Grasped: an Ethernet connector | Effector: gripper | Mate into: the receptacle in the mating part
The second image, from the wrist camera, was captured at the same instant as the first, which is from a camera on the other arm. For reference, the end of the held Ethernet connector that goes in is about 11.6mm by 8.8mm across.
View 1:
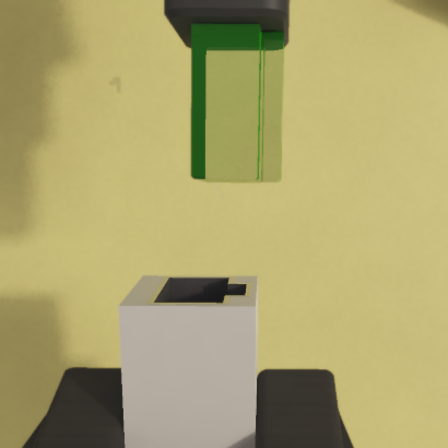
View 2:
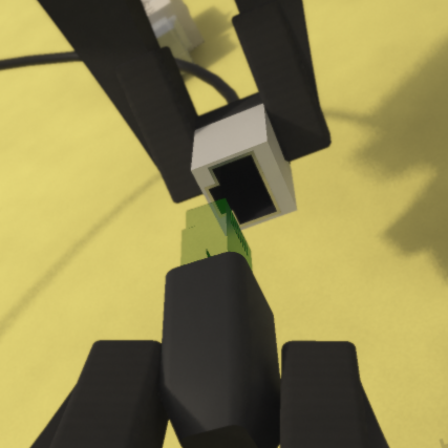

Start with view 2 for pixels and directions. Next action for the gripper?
Tilt the Ethernet connector's back end 6° toward the viewer, pivoting on its tip. Twist it 2° anticlockwise, as seen from its back end. Move the Ethernet connector 4 mm to the right. Then slide it straight in.
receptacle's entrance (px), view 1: (194, 289)
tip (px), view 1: (229, 181)
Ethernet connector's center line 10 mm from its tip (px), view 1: (230, 84)
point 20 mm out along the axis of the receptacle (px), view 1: (190, 106)
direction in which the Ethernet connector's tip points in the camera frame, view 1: [-0.02, 0.99, 0.13]
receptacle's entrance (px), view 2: (245, 190)
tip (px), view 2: (219, 230)
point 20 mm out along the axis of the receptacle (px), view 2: (247, 256)
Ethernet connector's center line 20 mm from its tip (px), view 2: (221, 321)
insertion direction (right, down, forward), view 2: [-0.03, -0.59, 0.81]
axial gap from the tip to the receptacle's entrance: 12 mm
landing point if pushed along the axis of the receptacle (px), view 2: (220, 192)
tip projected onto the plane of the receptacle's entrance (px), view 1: (230, 292)
